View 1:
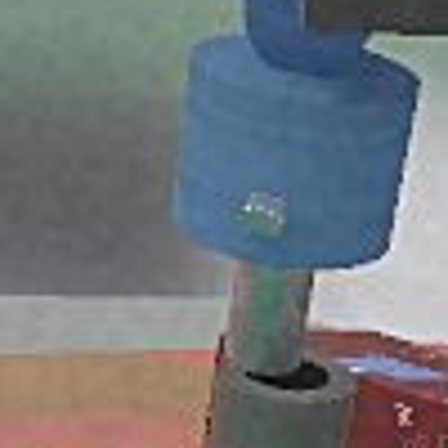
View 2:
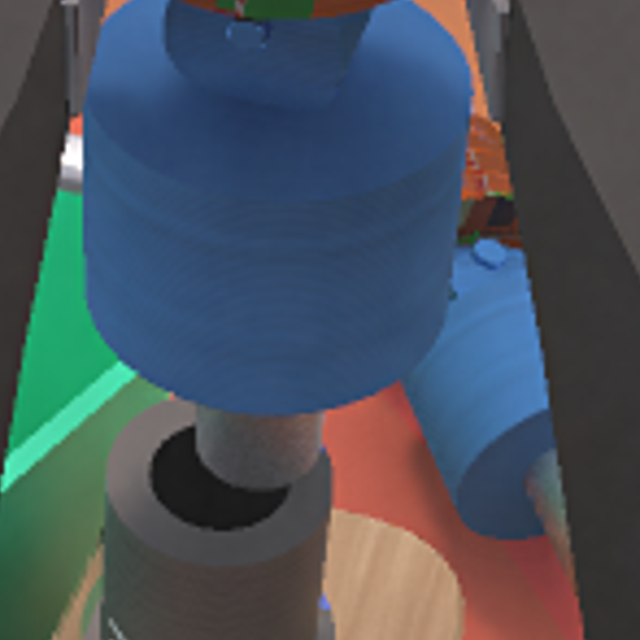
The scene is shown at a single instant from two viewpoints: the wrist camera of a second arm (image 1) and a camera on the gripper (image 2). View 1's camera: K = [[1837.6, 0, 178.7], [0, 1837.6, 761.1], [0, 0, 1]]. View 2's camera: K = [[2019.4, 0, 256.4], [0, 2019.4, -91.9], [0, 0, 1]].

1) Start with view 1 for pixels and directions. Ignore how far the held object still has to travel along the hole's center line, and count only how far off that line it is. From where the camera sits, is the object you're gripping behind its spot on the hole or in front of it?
Behind

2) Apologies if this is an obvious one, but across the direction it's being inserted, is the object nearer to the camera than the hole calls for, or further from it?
further

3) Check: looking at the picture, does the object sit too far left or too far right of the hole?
Too far left
